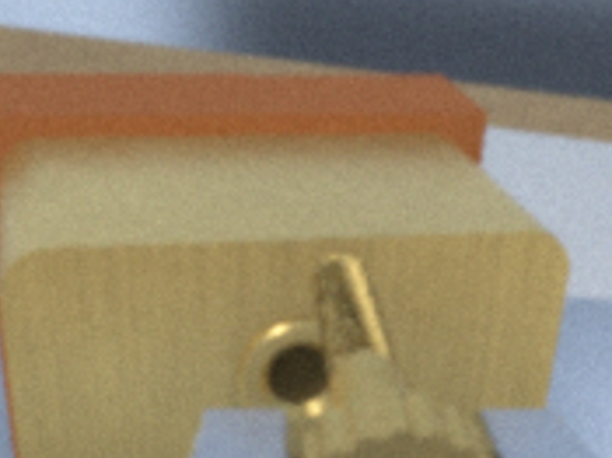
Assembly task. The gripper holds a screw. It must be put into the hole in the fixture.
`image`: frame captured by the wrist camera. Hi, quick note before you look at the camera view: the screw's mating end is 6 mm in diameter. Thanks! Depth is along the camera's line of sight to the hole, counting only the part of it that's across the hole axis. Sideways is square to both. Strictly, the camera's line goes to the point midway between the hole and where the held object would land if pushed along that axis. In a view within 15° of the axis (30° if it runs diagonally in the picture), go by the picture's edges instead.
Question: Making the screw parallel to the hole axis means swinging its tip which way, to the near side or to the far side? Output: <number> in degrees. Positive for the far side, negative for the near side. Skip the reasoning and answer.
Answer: -5
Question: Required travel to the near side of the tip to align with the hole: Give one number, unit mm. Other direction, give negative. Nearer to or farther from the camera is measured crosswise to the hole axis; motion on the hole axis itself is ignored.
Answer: -13.0
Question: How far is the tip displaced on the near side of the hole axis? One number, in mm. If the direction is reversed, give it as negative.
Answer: +13.0
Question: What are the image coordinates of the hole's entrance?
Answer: (301, 380)
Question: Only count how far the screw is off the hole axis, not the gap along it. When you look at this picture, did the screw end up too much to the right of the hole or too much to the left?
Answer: right
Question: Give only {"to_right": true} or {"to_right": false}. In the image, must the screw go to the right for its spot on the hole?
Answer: {"to_right": false}
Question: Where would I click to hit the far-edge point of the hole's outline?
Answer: (315, 405)
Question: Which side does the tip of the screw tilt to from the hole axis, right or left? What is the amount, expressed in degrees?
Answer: Right, 7°
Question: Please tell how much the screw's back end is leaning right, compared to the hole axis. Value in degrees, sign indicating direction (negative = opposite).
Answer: -7
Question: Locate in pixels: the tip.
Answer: (341, 281)
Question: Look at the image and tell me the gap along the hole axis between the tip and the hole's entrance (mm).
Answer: 9.2 mm
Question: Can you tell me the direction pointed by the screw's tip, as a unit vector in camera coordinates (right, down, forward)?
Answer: [-0.11, -0.56, 0.82]
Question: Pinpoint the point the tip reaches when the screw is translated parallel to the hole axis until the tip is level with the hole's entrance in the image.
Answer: (320, 246)
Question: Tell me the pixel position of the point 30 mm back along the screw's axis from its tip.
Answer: (377, 432)
